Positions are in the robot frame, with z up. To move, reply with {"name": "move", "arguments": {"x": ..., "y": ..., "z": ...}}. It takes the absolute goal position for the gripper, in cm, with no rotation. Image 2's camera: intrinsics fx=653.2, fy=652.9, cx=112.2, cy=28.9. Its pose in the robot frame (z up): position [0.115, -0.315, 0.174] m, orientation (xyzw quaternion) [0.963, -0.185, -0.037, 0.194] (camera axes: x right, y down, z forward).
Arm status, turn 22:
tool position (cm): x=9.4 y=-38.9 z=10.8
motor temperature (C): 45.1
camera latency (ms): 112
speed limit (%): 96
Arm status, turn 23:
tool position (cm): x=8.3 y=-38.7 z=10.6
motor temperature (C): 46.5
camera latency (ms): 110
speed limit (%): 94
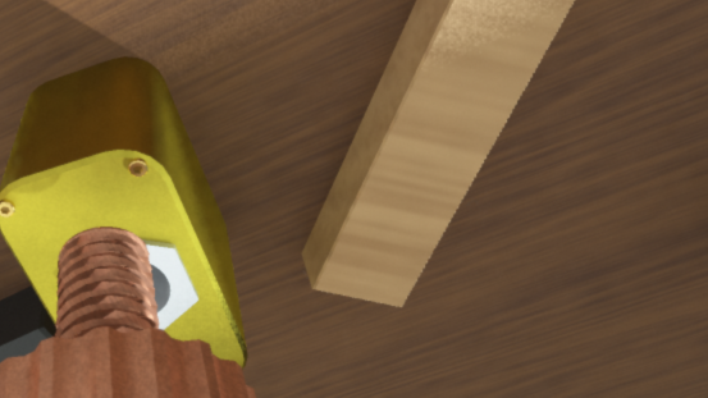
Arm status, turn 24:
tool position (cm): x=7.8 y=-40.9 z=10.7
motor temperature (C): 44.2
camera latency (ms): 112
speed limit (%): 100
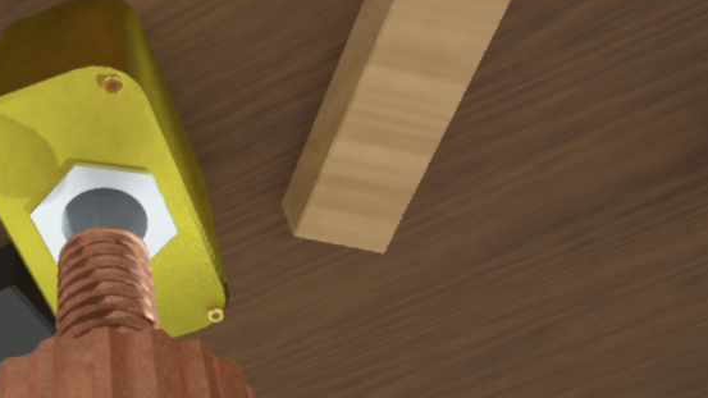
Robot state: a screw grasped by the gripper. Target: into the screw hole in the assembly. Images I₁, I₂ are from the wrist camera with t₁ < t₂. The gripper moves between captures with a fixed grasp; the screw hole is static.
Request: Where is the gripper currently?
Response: x=7.8 y=-40.9 z=10.7

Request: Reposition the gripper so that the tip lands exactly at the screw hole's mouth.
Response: {"name": "move", "arguments": {"x": 7.7, "y": -41.2, "z": 9.2}}

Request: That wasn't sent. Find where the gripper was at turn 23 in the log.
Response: x=8.3 y=-38.7 z=10.6
